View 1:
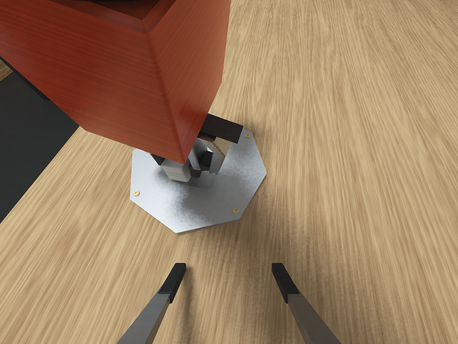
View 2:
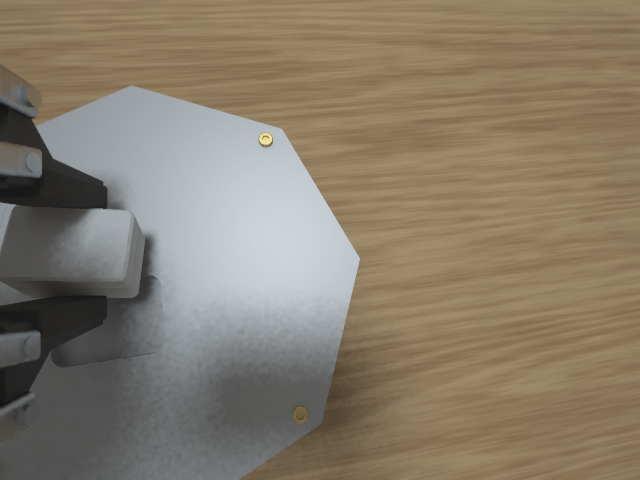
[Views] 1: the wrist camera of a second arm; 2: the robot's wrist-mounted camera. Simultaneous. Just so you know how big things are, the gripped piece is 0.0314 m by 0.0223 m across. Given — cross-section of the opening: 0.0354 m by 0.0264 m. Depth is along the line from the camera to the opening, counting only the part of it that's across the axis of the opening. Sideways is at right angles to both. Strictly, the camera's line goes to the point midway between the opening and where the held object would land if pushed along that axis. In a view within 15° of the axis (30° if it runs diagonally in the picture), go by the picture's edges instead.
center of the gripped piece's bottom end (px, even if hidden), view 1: (185, 169)
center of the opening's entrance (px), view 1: (203, 172)
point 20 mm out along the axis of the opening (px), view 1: (201, 162)
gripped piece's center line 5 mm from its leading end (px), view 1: (183, 166)
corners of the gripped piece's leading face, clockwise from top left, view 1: (183, 158), (199, 160), (187, 182), (169, 178)
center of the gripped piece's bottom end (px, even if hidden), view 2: (90, 265)
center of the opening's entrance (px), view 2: (107, 319)
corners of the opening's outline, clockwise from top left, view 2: (49, 287), (160, 273), (165, 351), (51, 369)
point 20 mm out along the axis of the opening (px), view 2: (76, 321)
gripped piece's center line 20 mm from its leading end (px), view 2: (69, 242)
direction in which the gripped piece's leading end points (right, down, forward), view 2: [-0.26, 0.38, 0.89]
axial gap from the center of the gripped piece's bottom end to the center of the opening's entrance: 5.4 mm
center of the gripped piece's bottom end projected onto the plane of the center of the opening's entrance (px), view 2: (98, 266)
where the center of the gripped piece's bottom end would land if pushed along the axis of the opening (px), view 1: (186, 171)
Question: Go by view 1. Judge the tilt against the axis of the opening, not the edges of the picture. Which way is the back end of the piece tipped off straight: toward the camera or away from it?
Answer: The back end is tipped away from the camera.
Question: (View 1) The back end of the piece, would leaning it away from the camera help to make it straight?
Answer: No
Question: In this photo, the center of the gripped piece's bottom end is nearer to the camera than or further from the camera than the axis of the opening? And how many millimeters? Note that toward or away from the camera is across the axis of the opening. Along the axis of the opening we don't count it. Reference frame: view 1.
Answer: further, 7.2 mm
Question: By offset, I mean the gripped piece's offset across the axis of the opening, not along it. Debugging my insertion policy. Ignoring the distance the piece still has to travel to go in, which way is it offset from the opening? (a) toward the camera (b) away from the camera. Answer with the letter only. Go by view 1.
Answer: b
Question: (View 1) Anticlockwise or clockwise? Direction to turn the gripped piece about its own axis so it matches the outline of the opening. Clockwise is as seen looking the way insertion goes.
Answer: anticlockwise
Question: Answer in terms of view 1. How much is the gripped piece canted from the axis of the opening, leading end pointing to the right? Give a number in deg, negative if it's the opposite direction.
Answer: 4.0
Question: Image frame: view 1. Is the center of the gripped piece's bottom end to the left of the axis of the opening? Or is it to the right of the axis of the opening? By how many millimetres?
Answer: left, 16.9 mm
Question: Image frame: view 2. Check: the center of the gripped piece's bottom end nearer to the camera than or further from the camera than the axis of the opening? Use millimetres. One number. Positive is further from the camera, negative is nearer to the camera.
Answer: 6.4
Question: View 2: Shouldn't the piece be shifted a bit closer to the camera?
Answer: Yes
